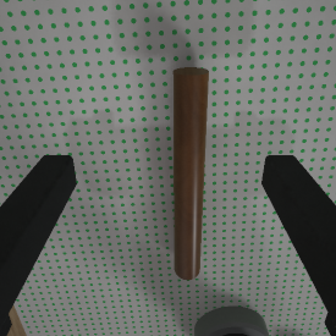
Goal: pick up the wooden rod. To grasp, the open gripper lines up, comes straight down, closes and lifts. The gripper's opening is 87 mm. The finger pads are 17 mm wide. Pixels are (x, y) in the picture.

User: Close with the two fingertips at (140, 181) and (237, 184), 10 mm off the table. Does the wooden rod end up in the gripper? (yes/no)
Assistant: yes
